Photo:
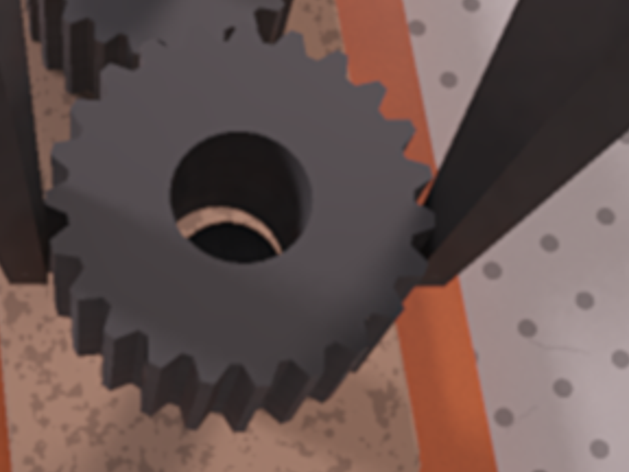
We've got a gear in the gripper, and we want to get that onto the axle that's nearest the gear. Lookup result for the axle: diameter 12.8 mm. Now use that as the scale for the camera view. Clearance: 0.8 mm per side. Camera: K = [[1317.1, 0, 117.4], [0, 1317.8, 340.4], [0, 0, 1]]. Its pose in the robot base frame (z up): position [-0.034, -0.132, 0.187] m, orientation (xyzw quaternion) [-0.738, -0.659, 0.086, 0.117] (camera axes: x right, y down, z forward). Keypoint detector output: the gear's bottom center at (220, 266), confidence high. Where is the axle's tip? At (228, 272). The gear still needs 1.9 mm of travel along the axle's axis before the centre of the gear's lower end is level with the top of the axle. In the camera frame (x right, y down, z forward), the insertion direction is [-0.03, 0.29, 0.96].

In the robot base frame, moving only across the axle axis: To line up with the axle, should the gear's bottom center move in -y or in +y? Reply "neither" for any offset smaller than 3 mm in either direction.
neither
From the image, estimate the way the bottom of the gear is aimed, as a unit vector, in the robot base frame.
[0.00, 0.00, -1.00]
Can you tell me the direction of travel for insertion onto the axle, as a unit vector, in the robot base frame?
[0.00, 0.00, -1.00]
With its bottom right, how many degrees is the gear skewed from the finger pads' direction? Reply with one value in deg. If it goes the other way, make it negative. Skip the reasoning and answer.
-2
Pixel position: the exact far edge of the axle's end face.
(243, 223)
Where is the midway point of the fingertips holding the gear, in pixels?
(225, 270)
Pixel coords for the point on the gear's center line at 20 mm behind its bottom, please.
(240, 197)
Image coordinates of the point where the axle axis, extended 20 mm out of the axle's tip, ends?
(249, 205)
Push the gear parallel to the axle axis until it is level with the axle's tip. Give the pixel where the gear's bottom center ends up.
(218, 271)
